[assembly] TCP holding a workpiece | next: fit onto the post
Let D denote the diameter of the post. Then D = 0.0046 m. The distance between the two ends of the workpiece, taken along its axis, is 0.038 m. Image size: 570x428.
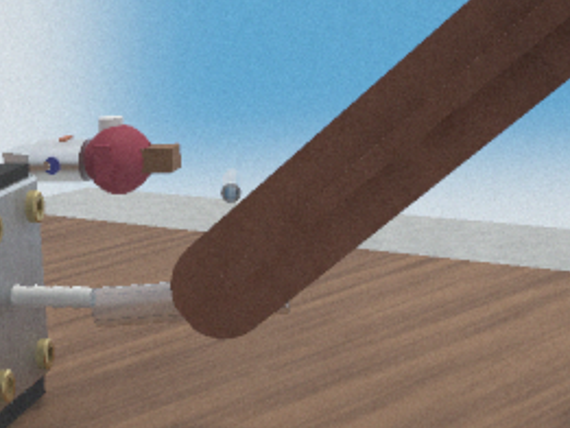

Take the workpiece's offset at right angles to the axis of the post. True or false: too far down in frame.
True
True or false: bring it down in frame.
False
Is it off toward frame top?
No
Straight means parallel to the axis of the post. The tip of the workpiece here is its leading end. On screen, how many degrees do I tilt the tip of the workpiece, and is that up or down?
5°, up
